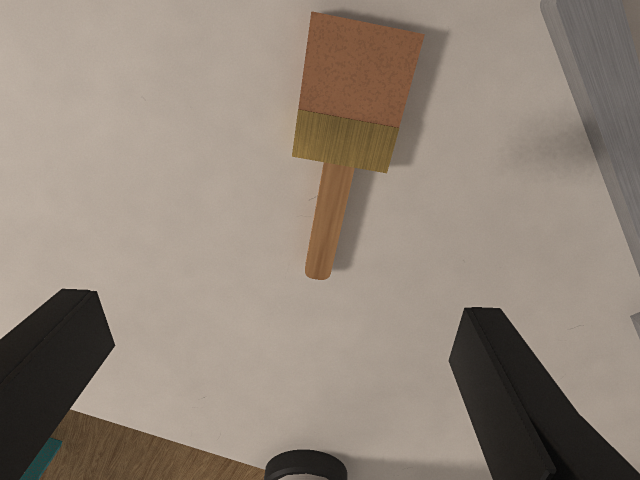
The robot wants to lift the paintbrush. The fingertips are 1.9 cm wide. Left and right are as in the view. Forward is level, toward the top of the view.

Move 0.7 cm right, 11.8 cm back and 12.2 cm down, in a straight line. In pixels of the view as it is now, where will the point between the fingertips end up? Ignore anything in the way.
(319, 330)

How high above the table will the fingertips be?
1.9 cm

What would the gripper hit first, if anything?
Nothing

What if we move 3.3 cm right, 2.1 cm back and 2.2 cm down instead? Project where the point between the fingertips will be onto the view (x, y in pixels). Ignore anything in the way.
(385, 328)

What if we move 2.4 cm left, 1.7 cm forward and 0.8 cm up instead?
(165, 292)
